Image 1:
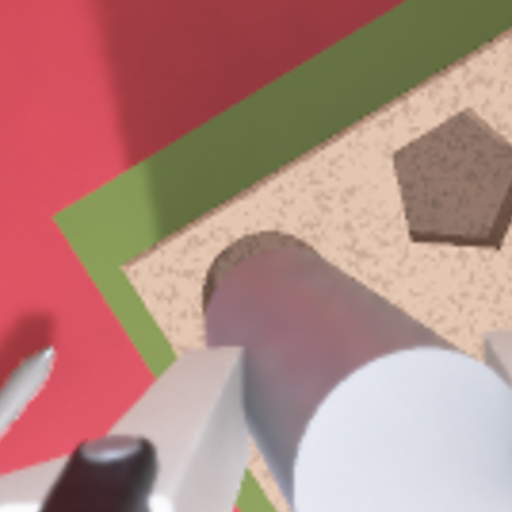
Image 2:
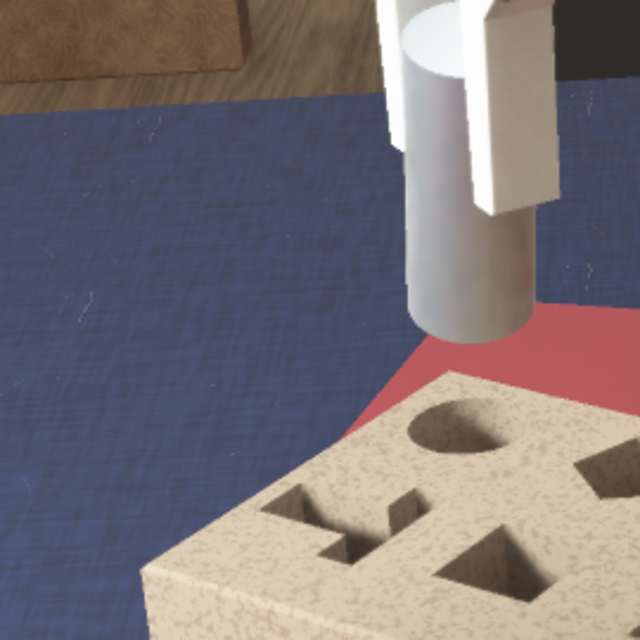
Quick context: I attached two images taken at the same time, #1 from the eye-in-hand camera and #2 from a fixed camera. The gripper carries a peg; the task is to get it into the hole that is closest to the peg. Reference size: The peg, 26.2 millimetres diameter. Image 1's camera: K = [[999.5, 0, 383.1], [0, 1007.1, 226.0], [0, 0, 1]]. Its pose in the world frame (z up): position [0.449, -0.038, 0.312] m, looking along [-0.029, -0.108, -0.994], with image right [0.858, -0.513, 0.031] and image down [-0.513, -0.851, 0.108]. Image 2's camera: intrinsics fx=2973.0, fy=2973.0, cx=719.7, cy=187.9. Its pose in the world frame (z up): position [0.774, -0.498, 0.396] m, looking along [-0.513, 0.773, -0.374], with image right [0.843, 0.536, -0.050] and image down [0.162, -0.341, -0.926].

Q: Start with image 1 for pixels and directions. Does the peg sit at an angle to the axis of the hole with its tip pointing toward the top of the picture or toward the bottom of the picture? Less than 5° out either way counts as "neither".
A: neither
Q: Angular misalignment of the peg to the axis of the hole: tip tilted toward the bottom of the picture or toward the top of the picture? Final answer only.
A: up
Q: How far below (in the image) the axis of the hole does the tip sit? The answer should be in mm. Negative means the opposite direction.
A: -0.9
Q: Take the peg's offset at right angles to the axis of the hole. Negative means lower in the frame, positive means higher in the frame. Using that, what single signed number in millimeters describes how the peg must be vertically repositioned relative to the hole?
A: -0.9 mm
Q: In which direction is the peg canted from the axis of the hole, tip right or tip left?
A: left
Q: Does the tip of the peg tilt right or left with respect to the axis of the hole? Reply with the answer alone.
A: left
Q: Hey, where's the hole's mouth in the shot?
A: (270, 299)
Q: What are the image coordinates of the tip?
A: (283, 326)
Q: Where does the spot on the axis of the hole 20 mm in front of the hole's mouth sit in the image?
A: (260, 320)
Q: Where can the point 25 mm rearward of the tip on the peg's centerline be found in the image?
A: (320, 367)
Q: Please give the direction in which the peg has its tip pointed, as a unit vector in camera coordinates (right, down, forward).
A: [-0.31, -0.14, 0.94]
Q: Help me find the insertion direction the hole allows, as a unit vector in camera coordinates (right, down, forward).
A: [-0.03, -0.11, 0.99]
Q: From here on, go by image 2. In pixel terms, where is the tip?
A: (471, 302)
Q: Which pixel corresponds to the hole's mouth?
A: (470, 425)
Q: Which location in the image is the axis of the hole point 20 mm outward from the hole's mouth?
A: (462, 339)
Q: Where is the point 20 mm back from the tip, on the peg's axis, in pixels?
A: (471, 225)
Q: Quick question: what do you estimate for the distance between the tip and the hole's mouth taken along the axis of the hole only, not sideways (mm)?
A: 29.9
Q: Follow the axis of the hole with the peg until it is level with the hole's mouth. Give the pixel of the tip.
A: (483, 432)
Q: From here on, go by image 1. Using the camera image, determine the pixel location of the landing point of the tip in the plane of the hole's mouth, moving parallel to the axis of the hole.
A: (294, 294)
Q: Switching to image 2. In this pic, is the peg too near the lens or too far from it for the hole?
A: Too near
